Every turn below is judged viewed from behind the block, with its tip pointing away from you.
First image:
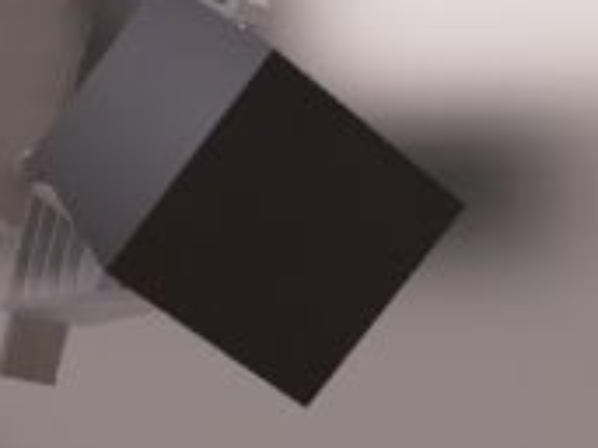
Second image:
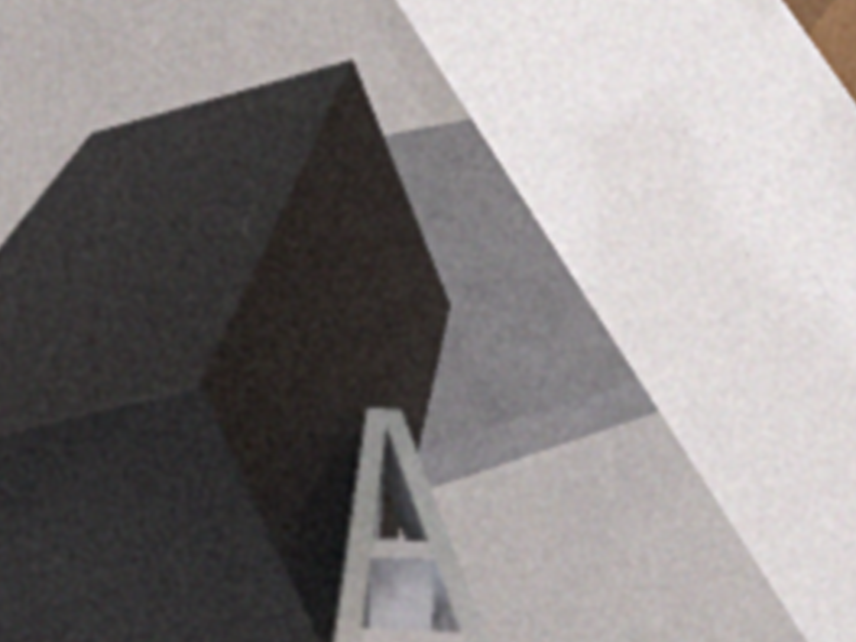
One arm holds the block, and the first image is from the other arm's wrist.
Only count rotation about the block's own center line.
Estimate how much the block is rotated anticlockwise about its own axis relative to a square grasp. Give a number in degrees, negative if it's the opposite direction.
21

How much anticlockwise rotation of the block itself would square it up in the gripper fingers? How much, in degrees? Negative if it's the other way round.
-21

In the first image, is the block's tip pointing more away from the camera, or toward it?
toward
